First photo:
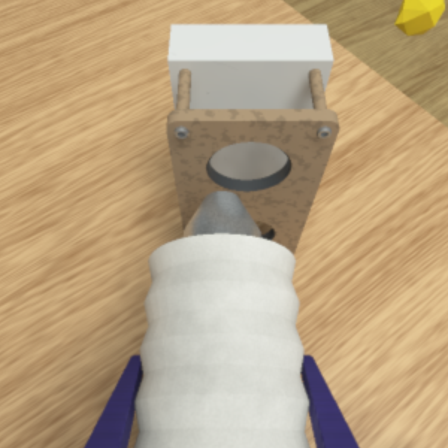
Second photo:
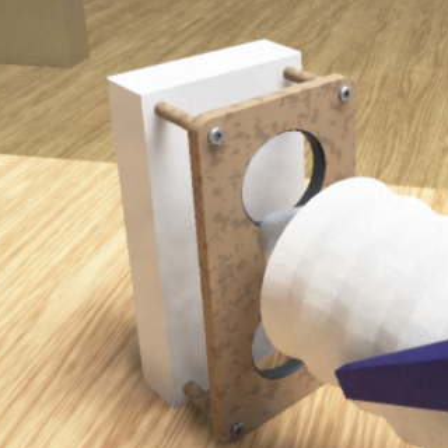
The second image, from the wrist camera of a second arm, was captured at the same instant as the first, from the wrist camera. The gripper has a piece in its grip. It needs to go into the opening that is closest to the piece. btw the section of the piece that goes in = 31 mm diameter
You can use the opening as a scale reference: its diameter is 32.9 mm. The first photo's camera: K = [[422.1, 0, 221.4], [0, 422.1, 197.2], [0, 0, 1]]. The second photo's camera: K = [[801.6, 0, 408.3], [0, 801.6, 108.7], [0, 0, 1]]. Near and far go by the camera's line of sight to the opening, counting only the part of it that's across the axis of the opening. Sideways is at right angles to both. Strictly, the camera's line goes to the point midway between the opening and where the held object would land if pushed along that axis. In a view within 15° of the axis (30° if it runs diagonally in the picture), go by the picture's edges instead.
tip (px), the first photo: (221, 200)
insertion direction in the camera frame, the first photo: [0.00, -0.86, 0.52]
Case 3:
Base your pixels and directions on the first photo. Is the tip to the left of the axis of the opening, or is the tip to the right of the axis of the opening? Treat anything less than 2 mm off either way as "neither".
left
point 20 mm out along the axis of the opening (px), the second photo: (326, 200)
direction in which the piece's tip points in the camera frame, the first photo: [0.00, -0.86, 0.52]
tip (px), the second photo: (275, 232)
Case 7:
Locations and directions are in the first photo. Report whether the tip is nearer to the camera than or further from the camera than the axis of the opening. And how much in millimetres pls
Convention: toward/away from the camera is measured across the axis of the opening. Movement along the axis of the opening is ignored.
further, 11 mm
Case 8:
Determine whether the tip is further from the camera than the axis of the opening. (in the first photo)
yes
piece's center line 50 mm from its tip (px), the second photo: (387, 297)
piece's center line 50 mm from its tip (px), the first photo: (221, 319)
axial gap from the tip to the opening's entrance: 8 mm
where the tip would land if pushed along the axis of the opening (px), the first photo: (221, 184)
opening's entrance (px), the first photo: (248, 169)
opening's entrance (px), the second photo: (285, 180)
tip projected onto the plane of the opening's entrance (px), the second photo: (260, 223)
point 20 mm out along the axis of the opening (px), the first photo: (250, 211)
